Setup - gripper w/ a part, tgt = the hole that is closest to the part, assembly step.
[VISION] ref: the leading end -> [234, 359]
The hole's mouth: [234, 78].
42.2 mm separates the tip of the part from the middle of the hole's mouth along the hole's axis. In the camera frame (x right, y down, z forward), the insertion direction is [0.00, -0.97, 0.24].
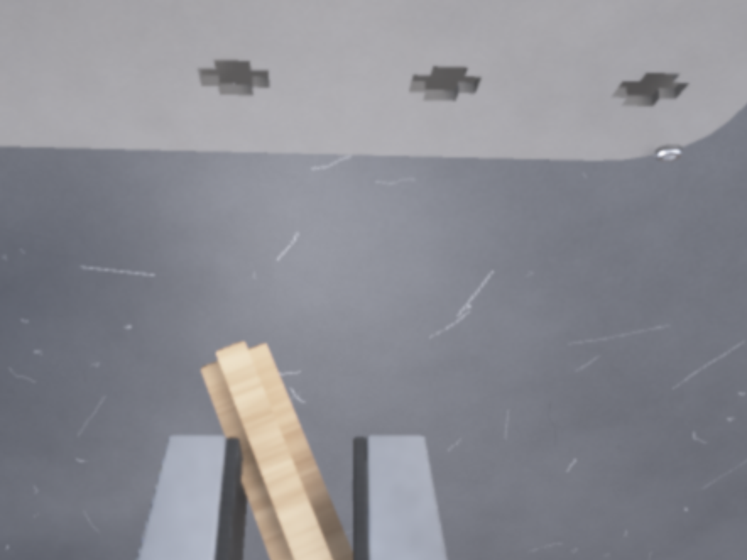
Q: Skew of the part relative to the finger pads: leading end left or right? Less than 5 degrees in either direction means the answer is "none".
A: left
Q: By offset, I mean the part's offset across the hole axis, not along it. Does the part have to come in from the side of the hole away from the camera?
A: No
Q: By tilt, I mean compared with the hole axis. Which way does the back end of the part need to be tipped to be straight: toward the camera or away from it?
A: The back end needs to be tipped away from the camera.
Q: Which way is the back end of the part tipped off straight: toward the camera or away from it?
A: The back end is tipped toward the camera.
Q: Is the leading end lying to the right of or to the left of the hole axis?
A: right
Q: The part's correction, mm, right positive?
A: -1.3 mm
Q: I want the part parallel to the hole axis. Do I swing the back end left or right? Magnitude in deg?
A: 20.0 degrees left
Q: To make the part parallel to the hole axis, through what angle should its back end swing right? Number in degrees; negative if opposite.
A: -20.0
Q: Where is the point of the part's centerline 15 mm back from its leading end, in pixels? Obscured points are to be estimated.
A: [274, 461]
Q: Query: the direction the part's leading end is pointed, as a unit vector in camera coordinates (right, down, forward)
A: [-0.38, -0.79, 0.47]
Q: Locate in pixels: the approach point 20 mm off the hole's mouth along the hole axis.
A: [229, 208]
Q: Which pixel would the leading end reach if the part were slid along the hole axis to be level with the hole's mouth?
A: [243, 63]
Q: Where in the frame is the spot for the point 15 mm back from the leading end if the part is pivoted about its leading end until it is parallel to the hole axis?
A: [230, 478]
